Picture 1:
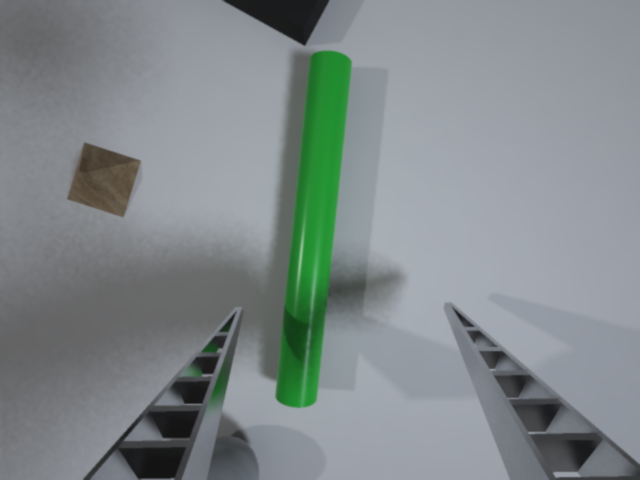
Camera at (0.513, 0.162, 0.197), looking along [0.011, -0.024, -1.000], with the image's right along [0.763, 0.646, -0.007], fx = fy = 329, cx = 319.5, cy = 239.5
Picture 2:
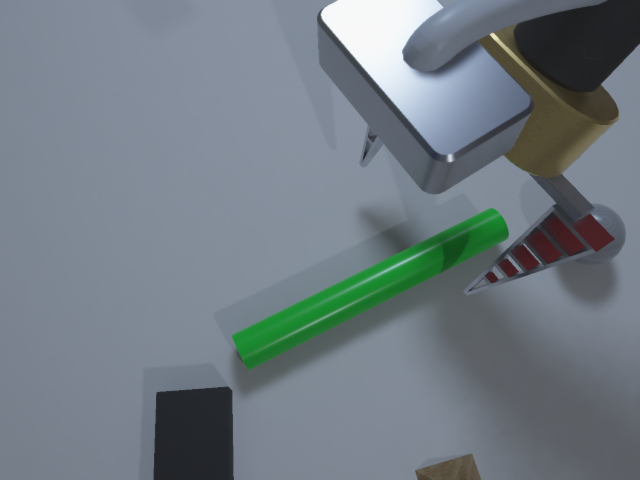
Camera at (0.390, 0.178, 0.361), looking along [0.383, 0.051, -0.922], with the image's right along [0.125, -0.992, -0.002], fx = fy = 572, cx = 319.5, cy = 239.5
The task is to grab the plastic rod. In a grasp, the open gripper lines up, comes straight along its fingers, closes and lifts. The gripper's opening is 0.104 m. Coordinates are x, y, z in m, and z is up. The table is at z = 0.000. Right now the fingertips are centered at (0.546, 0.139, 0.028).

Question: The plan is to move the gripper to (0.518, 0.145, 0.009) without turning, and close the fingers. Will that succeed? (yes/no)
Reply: yes

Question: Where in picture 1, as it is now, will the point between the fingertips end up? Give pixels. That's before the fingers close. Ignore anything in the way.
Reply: (310, 261)

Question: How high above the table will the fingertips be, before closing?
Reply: 0.009 m

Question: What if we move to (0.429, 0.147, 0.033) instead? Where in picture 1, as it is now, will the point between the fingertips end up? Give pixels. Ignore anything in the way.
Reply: (174, 147)

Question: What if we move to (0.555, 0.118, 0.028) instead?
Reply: (330, 349)

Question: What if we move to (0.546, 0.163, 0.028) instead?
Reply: (372, 273)
